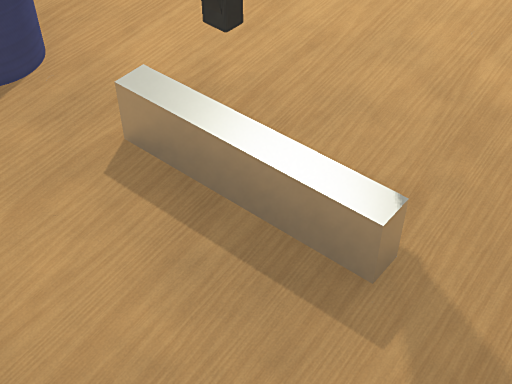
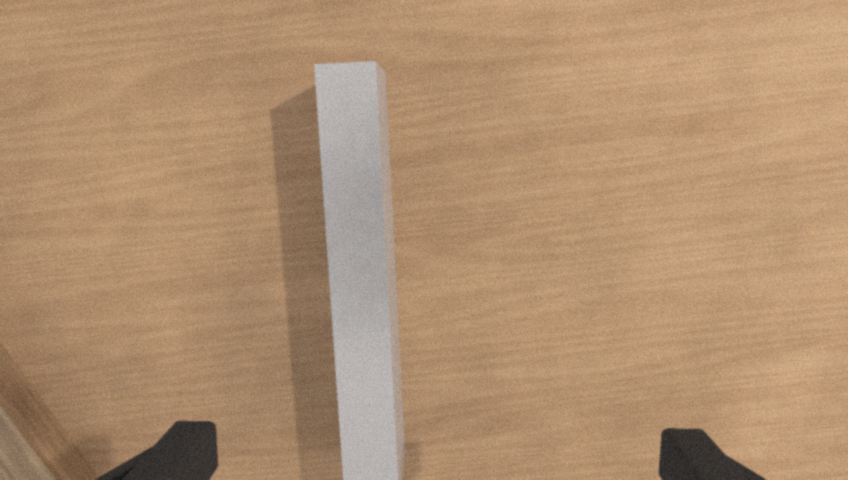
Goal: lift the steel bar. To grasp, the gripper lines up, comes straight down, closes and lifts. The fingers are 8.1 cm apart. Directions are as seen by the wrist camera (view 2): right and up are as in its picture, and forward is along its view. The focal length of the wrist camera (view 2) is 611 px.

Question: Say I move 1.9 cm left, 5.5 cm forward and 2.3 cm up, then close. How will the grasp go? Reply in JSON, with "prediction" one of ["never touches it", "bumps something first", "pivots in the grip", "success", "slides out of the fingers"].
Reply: {"prediction": "never touches it"}
